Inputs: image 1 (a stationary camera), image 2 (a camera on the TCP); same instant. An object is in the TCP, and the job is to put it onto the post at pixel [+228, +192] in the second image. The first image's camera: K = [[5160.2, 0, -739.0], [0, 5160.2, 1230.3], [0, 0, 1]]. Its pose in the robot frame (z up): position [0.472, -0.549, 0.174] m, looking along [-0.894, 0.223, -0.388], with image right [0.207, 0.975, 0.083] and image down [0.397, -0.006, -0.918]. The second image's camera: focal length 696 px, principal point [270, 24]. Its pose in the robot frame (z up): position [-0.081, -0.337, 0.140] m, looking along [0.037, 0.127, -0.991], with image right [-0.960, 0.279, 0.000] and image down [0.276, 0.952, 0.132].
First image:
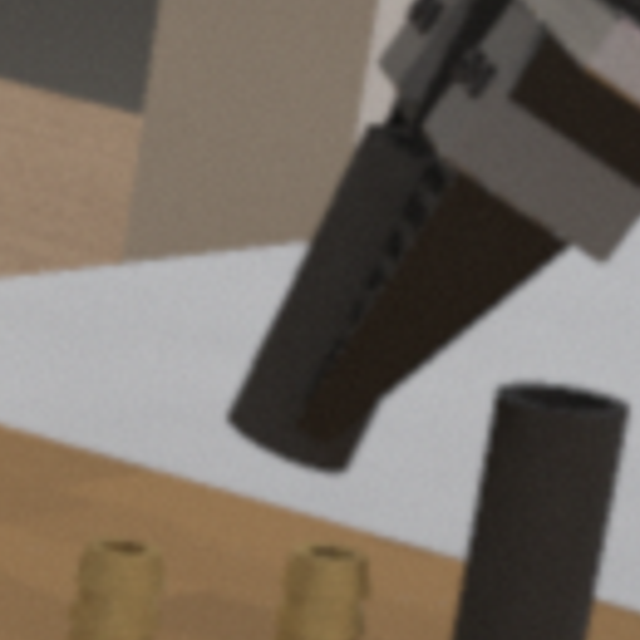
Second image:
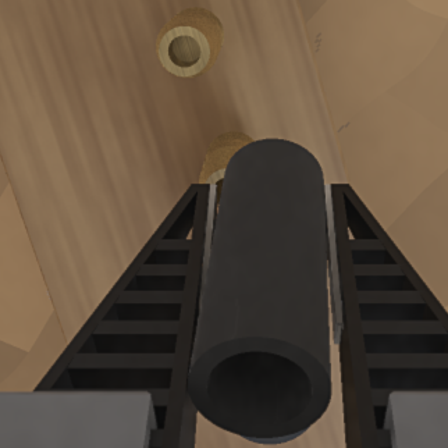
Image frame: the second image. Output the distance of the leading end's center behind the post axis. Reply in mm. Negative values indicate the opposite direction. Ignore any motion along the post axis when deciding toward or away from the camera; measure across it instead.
-6.6

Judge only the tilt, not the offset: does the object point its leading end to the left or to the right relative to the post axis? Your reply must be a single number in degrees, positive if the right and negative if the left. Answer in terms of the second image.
+1

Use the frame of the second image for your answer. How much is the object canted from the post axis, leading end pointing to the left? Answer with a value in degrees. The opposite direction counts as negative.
-1

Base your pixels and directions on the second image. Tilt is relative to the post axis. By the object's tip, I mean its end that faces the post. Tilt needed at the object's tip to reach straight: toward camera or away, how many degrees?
Away, 17°

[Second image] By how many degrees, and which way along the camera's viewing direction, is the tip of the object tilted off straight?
17° toward the camera

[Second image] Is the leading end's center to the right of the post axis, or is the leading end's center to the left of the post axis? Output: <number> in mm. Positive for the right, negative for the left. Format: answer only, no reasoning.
+7.2

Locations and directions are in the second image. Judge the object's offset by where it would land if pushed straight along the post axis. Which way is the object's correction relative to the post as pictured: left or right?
Left
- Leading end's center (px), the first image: [285, 445]
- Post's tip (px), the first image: [331, 552]
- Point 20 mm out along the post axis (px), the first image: [360, 381]
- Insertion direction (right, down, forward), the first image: [-0.08, 0.92, 0.39]
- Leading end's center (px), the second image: [274, 179]
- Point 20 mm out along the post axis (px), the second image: [219, 245]
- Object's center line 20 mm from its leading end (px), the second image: [267, 274]
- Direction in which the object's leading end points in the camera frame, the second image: [0.05, -0.41, 0.91]
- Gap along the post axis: 10.1 mm
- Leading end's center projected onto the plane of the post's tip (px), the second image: [273, 158]
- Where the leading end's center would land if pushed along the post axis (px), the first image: [271, 529]
